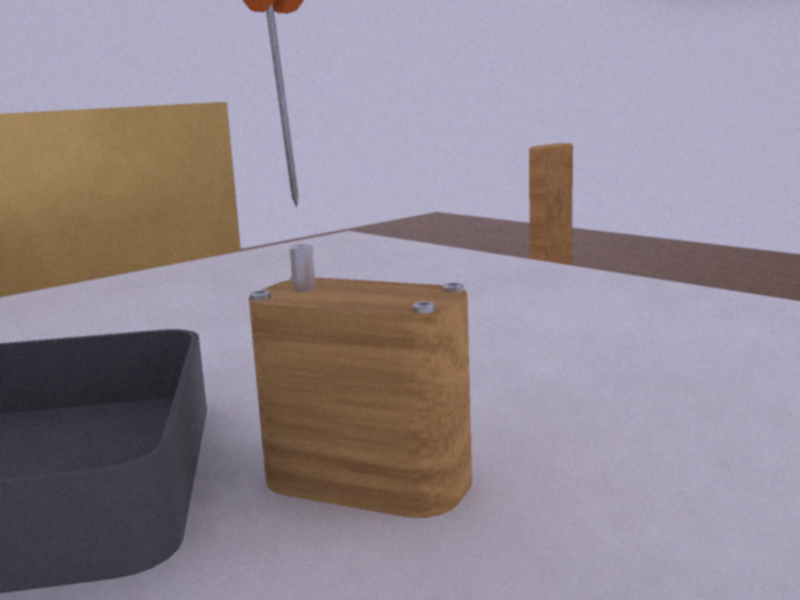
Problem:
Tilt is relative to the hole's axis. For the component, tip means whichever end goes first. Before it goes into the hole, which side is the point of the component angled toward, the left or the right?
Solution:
It's angled toward the right.

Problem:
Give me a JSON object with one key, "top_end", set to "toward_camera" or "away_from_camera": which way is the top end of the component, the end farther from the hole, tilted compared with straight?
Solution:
{"top_end": "toward_camera"}
